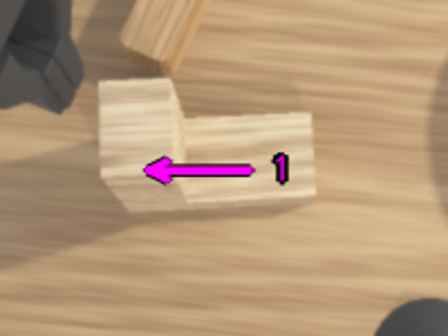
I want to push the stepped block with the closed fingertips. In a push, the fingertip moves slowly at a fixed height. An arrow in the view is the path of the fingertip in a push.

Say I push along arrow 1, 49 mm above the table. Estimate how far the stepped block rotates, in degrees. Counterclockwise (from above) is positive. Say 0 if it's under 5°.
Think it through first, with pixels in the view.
The push goes from [249, 170] to [149, 170].
In the view, it goes mostly left.
The center of mass is at [181, 153]. Projected to the push's height, it's at [176, 141].
The push's line passes below the center of mass.
Pushing left, below the center of mass, turns it clockwise.
Answer: -28
